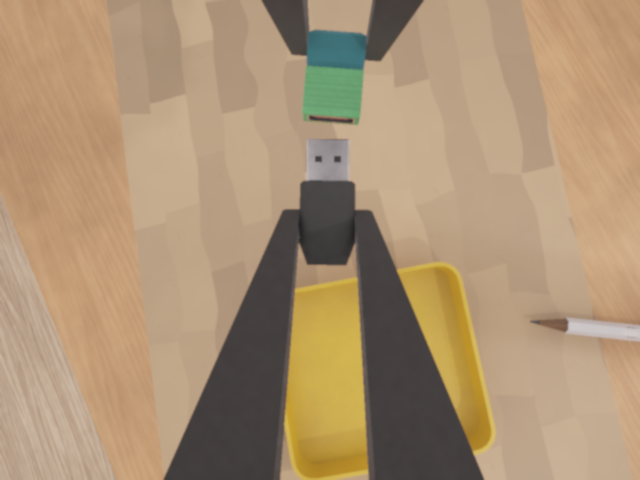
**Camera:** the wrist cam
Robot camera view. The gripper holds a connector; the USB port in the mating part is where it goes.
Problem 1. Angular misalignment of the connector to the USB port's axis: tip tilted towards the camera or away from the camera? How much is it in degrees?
1° towards
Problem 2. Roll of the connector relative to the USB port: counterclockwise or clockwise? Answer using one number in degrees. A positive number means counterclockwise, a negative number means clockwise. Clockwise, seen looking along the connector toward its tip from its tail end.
0
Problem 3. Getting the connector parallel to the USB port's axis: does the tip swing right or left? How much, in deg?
4° right
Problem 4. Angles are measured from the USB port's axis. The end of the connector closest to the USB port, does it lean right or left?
It leans left.
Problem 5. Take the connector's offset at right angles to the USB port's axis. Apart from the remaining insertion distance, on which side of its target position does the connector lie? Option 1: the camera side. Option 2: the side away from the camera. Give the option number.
2
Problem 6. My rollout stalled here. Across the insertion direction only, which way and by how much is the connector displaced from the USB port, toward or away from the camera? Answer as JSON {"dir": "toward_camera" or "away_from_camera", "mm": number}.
{"dir": "away_from_camera", "mm": 3}
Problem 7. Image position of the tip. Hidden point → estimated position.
(328, 140)
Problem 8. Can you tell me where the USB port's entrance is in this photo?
(331, 119)
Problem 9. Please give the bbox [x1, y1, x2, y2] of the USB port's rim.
[308, 115, 353, 123]
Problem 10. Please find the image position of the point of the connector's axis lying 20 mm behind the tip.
(327, 210)
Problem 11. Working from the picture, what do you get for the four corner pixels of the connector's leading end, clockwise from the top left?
(306, 138), (349, 139), (348, 142), (307, 142)
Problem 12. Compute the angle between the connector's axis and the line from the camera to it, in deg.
77
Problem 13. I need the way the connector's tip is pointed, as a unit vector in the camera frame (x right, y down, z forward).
[0.01, -1.00, 0.02]
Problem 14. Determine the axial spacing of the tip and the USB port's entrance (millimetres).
5
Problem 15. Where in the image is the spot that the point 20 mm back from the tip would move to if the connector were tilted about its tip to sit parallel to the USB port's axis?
(322, 210)
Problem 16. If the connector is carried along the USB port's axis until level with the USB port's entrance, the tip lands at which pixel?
(329, 122)
